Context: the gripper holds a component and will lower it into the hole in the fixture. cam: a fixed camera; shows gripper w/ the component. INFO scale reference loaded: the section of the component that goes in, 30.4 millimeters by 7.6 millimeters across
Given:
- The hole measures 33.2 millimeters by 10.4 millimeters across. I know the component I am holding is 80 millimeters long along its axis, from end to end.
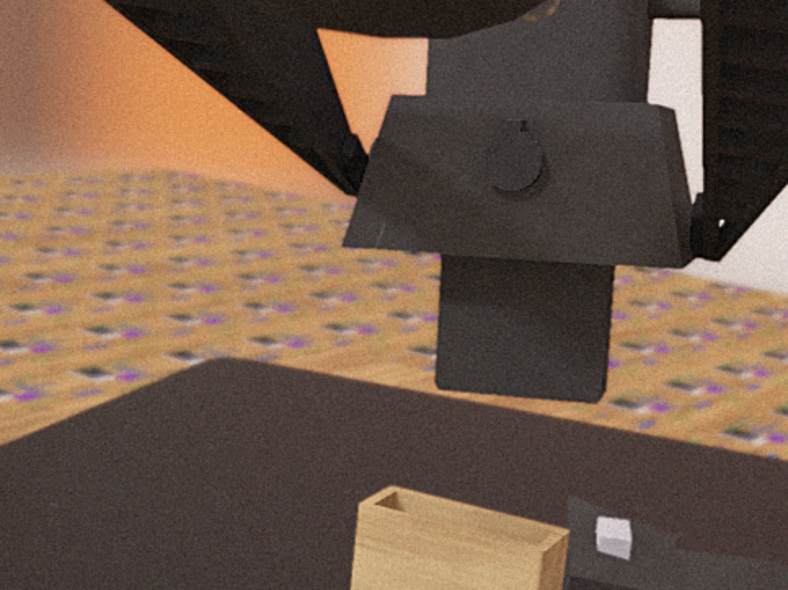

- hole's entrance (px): (463, 517)
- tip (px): (519, 394)
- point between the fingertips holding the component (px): (530, 217)
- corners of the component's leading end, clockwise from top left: (438, 390), (447, 384), (601, 398), (596, 404)
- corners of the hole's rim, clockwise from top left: (372, 504), (396, 490), (556, 530), (536, 545)
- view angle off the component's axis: 81°
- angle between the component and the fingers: 66°
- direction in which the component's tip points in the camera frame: [-0.04, 0.99, 0.16]
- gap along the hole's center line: 25.6 mm
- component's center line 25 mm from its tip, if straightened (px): (536, 259)
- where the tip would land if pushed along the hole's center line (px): (503, 526)

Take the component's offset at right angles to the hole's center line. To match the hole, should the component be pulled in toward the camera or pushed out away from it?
Pushed out

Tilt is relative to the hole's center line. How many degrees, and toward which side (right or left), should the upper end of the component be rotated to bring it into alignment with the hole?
3° to the right

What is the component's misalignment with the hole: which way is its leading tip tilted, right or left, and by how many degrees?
Right, 3 degrees

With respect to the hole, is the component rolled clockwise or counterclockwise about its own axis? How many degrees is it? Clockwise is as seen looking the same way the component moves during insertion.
10° counterclockwise

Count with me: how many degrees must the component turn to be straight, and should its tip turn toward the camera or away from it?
5 degrees, away from the camera.

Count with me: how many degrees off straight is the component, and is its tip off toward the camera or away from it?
5 degrees, toward the camera.

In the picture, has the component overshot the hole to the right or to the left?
It has overshot to the right.

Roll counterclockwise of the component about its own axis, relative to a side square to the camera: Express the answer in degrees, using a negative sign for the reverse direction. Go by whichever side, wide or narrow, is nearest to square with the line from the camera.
-10
